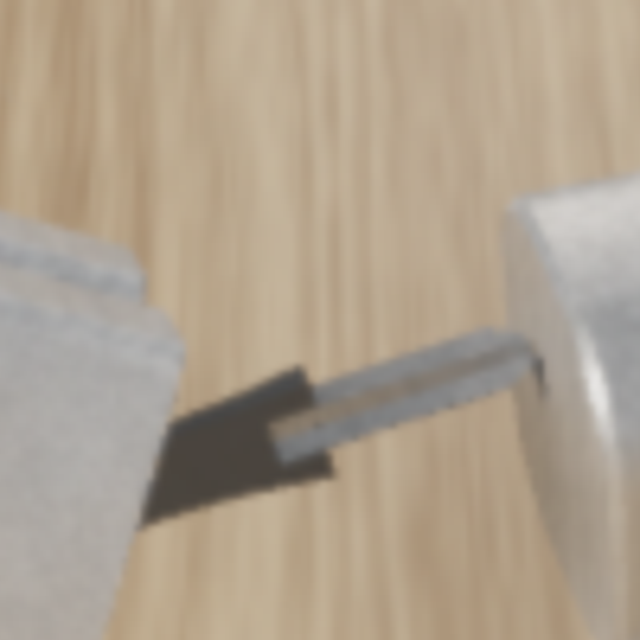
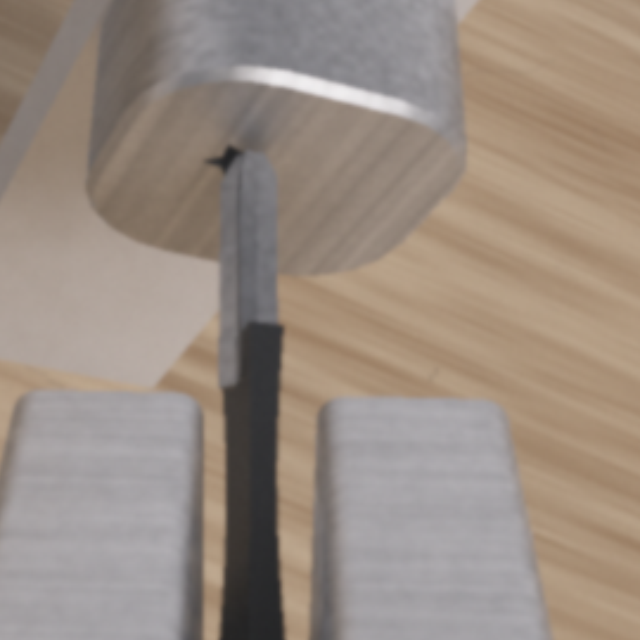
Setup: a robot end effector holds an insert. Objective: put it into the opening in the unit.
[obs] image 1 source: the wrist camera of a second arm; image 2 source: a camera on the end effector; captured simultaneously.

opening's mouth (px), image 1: (538, 372)
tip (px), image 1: (530, 350)
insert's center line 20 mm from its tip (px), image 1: (205, 458)
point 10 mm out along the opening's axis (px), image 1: (374, 406)
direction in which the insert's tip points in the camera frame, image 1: [0.93, -0.33, 0.14]
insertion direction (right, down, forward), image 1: [0.96, -0.23, 0.18]
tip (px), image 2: (251, 156)
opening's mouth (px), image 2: (236, 162)
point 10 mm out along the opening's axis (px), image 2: (233, 293)
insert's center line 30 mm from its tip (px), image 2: (250, 624)
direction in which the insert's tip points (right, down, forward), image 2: [0.01, -0.85, 0.53]
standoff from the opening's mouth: 1 mm
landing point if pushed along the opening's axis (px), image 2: (252, 149)
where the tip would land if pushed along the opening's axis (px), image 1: (538, 348)
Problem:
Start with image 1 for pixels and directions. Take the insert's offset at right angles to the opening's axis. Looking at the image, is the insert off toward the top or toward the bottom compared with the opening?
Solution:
It's off toward the top of the image.
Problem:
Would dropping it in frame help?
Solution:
Yes
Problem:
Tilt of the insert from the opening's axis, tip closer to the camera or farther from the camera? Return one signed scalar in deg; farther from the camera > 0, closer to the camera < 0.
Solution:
-1
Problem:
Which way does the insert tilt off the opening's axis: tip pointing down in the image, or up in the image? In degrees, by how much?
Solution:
up, 6°
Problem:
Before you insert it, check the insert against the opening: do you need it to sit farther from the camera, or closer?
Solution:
Farther
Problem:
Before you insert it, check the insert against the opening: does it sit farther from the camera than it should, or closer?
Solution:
Closer
